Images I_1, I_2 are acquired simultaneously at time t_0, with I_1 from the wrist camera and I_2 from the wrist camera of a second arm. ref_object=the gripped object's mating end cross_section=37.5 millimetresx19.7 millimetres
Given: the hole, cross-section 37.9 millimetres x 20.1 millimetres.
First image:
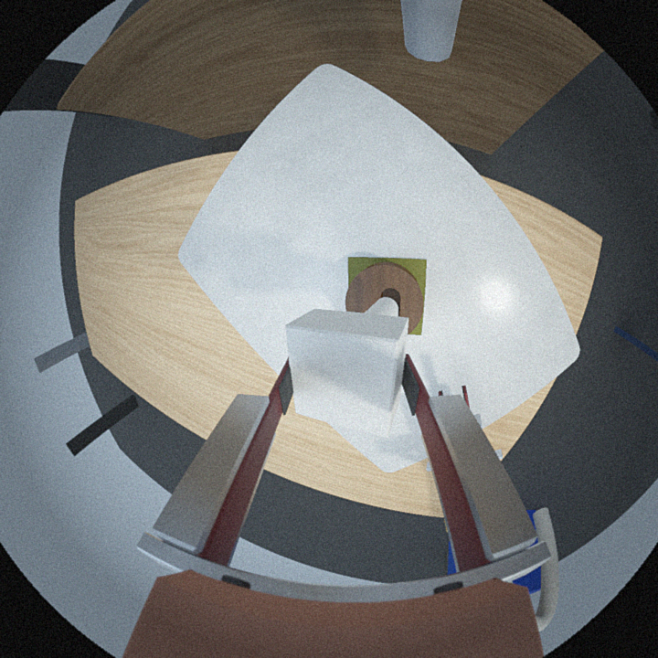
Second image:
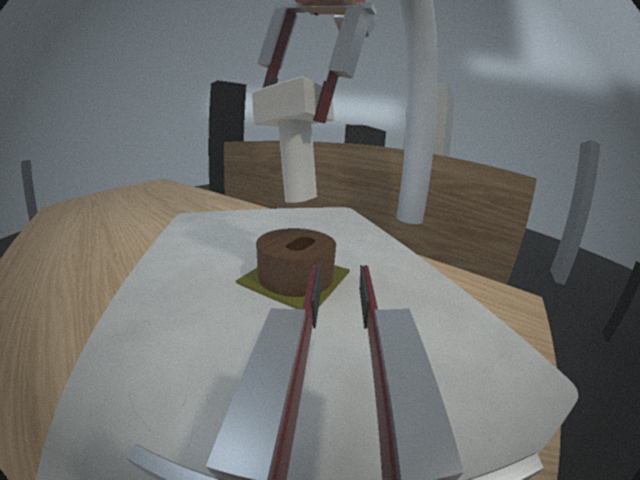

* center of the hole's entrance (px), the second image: x=301, y=243
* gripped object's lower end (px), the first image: x=385, y=319
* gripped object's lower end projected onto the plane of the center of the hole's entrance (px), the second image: x=300, y=242
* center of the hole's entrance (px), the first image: x=390, y=306
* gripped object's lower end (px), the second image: x=301, y=198
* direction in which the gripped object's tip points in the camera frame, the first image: [0.42, -0.33, 0.85]
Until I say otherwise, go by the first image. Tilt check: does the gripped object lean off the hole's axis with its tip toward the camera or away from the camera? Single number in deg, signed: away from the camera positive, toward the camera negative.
-1
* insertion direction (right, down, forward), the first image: [0.28, -0.34, 0.90]
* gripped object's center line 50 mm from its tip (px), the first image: x=369, y=342
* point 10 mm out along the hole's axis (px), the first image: x=389, y=309
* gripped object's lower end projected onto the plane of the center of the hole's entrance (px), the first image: x=388, y=305
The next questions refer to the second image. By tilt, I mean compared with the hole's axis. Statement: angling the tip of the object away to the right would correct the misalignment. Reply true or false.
false
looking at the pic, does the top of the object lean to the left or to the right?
left
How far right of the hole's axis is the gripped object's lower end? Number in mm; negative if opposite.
-1
